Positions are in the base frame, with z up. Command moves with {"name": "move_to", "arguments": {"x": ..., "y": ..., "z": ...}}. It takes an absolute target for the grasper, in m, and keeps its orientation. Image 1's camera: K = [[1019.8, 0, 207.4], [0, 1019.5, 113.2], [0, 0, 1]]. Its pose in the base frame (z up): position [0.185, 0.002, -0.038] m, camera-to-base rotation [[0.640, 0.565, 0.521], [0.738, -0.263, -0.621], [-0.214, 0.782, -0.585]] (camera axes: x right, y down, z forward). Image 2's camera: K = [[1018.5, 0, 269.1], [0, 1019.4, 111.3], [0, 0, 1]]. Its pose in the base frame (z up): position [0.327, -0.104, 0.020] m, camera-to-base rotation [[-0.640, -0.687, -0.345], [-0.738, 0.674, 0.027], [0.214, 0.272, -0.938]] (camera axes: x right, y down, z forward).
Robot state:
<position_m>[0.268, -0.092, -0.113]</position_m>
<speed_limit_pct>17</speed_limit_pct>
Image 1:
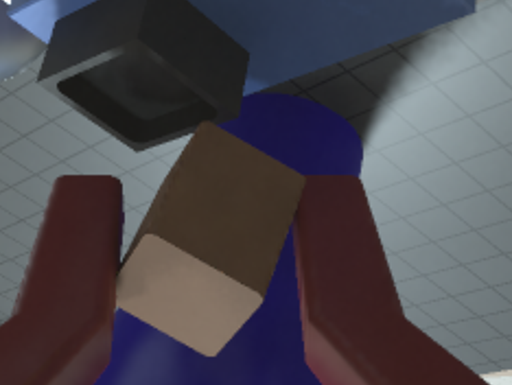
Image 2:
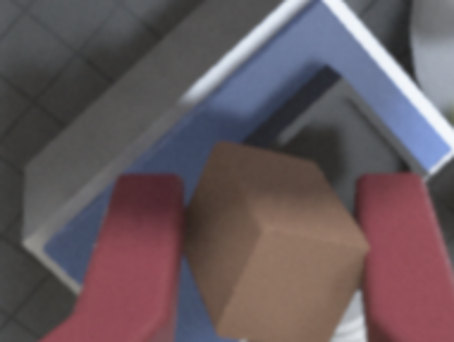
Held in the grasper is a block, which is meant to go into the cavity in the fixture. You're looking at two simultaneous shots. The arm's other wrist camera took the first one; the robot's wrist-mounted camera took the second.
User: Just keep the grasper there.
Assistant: {"name": "move_to", "arguments": {"x": 0.268, "y": -0.092, "z": -0.113}}
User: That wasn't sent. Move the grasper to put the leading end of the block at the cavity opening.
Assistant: {"name": "move_to", "arguments": {"x": 0.256, "y": -0.104, "z": -0.124}}
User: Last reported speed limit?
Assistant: 17%
